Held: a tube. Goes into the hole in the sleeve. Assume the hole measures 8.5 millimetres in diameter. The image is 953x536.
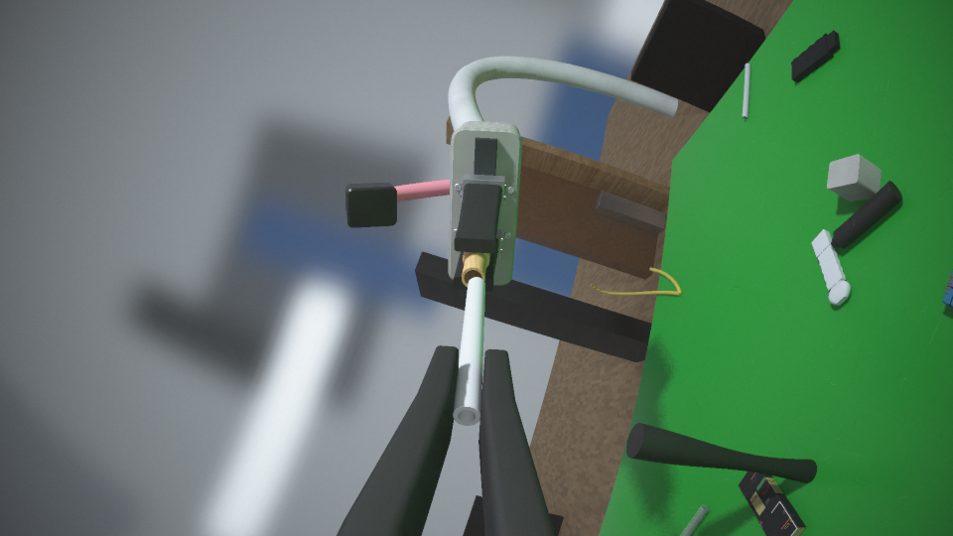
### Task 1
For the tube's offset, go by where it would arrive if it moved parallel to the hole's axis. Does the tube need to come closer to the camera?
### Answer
No.

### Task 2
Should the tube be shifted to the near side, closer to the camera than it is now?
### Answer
No

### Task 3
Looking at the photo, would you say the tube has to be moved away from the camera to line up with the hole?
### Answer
Yes

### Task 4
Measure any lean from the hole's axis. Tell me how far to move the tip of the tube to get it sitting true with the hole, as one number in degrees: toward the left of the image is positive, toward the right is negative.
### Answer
-2°

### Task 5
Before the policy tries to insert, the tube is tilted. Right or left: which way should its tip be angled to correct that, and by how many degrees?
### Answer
Right, 2 degrees

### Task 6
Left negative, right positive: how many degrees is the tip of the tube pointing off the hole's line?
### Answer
-2°

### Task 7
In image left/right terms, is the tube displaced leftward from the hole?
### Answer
No

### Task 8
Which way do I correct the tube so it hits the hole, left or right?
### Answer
left
